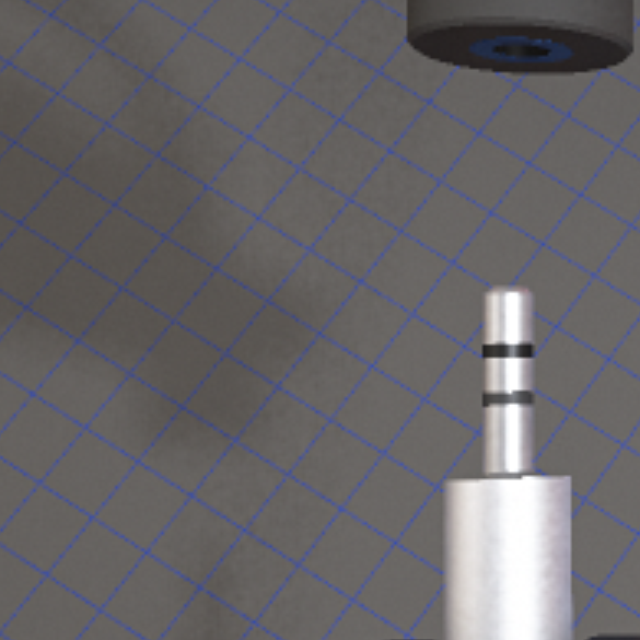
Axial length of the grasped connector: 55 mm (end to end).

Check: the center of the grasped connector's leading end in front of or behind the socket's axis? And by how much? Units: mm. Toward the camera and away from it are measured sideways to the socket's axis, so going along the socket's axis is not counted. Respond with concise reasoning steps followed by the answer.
Leading end at (508, 288), socket at (521, 50)
Gap along the axis ≈ 16.8 mm
Pushed straight in, it lands at (513, 66)
Its miss has a component of 16.0 px away from the viewer
Scale that way ≈ 3.19 px/mm
Offset = 16.0 / 3.19 = 5.0 mm
Final answer: Behind, 5.0 mm

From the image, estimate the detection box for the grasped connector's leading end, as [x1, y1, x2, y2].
[491, 286, 525, 289]

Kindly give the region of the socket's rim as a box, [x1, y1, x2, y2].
[492, 43, 550, 57]

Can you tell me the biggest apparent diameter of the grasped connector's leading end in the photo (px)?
35 px

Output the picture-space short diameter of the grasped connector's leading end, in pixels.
3 px

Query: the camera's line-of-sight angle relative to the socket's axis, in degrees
76°

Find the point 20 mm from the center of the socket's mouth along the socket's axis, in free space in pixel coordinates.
(515, 323)

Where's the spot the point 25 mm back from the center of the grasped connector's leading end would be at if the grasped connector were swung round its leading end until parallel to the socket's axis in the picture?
(499, 632)
